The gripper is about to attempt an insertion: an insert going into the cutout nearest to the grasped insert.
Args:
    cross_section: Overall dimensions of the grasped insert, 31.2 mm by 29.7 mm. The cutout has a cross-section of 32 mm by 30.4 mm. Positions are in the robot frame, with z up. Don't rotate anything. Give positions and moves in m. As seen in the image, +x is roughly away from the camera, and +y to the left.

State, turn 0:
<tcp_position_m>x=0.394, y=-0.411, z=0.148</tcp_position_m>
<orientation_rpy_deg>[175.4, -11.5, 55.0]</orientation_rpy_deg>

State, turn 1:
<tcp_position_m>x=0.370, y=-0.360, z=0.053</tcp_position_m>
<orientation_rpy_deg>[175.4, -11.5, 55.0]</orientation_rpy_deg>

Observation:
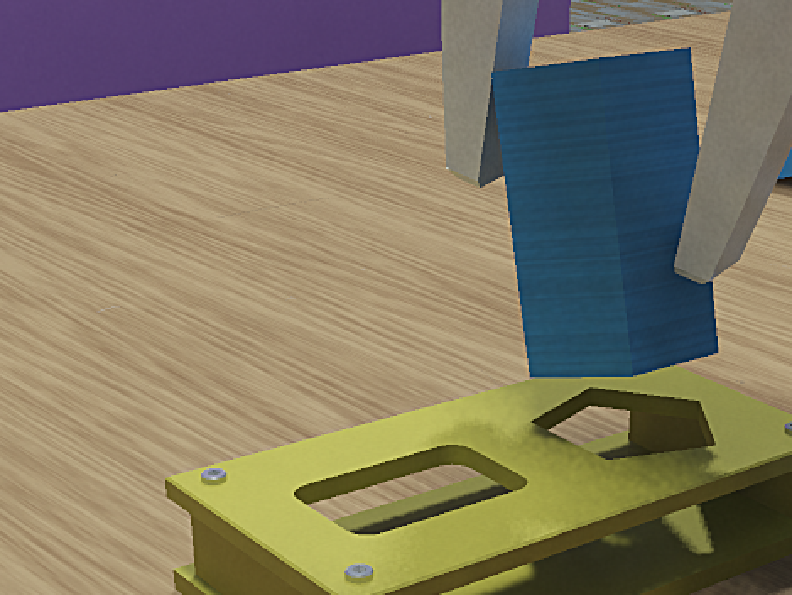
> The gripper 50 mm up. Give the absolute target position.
x=0.370, y=-0.360, z=0.103
